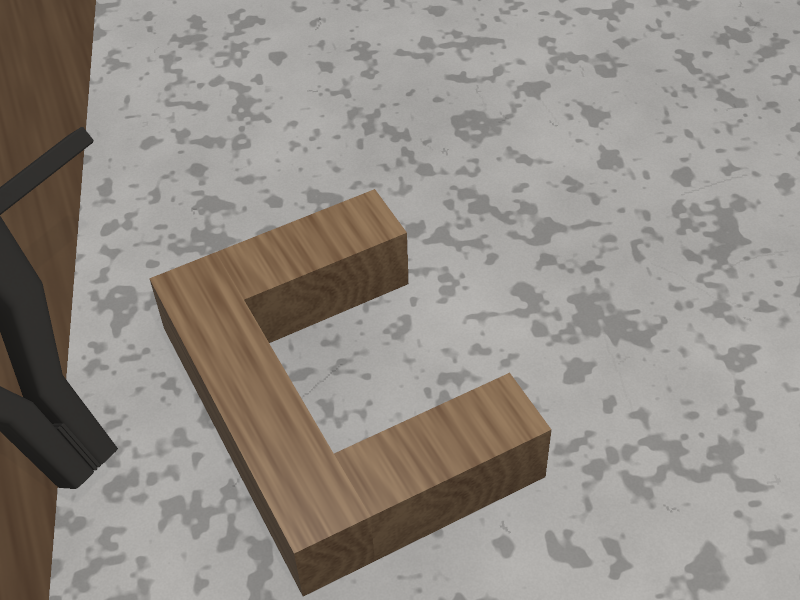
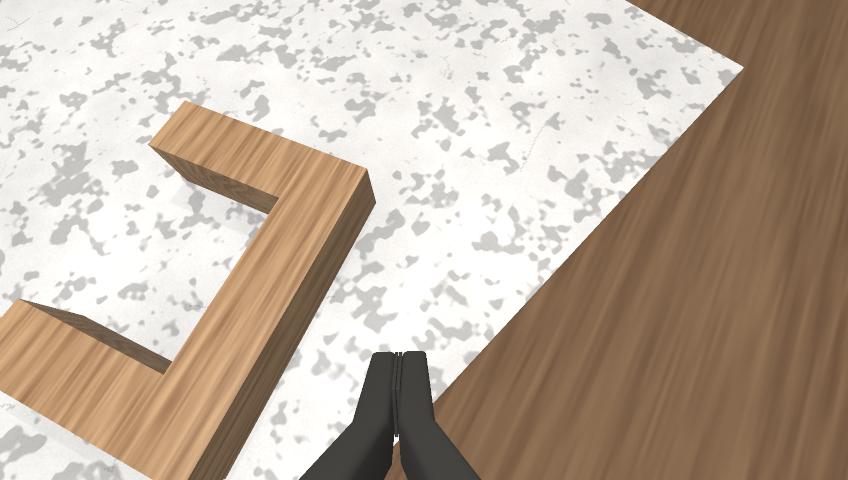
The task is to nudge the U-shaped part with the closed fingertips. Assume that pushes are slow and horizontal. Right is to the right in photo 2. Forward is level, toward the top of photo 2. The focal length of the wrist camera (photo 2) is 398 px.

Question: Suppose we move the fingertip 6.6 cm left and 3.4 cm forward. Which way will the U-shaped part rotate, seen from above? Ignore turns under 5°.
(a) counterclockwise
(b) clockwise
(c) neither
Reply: c
